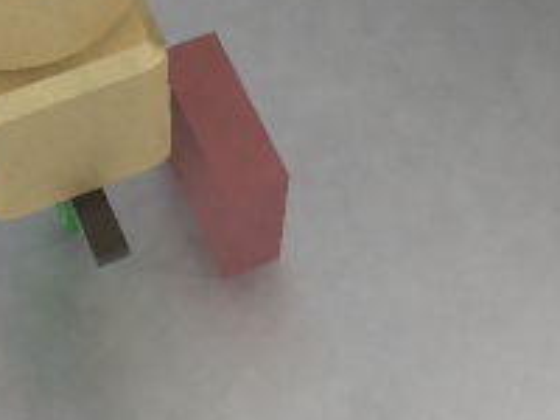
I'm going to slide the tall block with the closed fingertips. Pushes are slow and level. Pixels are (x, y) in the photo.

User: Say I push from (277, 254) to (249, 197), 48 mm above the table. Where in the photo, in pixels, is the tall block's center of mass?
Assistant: (219, 159)

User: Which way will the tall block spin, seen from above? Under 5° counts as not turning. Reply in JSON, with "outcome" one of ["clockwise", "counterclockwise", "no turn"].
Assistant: {"outcome": "no turn"}
